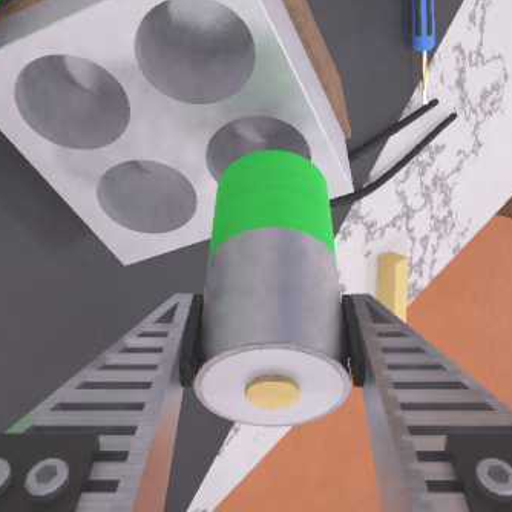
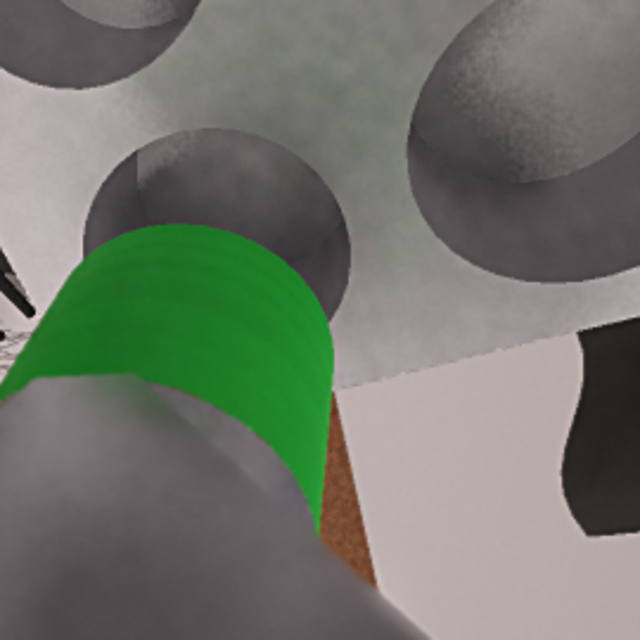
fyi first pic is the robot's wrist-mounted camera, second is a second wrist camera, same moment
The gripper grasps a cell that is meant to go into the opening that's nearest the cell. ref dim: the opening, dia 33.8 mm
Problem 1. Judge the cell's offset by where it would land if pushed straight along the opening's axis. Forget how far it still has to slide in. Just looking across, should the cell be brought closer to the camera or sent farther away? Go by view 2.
closer
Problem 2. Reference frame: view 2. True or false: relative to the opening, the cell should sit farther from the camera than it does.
False
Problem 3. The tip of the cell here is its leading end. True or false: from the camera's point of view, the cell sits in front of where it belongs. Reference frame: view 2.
False
